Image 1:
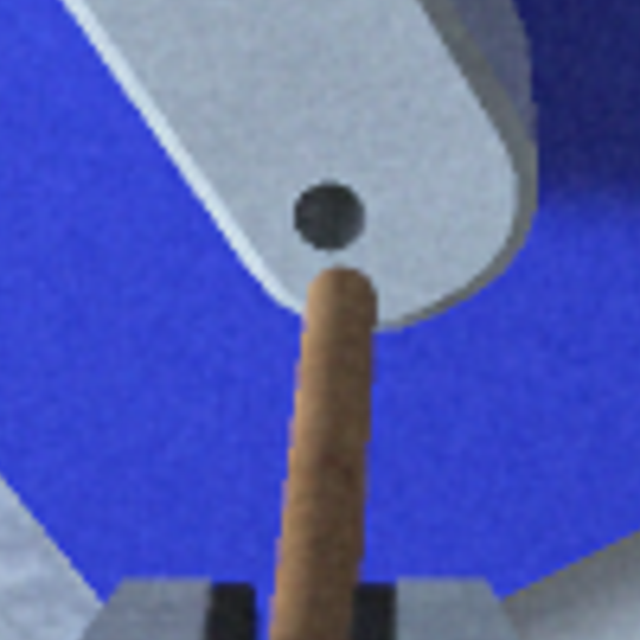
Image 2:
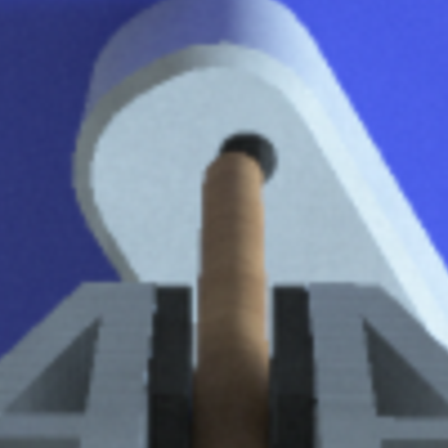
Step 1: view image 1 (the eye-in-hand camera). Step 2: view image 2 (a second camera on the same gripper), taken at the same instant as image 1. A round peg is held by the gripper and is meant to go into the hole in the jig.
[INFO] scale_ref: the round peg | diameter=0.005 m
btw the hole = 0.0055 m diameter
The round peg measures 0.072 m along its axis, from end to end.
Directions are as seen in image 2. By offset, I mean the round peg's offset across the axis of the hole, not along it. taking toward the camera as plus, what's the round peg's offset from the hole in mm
+1 mm

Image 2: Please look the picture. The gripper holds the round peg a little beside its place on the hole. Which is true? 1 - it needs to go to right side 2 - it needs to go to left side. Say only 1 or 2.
1

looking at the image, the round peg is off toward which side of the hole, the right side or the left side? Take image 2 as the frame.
the left side

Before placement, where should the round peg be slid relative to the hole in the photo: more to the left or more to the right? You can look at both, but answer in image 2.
It should be slid more to the right.
